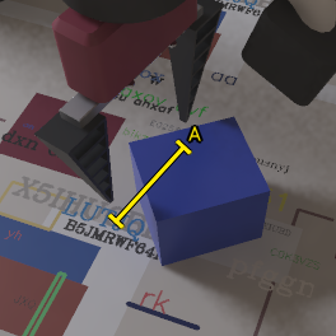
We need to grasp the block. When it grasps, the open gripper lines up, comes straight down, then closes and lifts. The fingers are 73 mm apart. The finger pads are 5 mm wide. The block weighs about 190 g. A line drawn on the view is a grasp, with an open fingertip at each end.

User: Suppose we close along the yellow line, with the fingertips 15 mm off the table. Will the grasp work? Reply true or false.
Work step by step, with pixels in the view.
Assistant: Open fingertips: (116, 221) and (183, 147)
Way in: clear.
The fingers overlap it by 37 mm from their tips.
They meet a corner or a slope.
That's too steep for friction to hold.
Answer: false
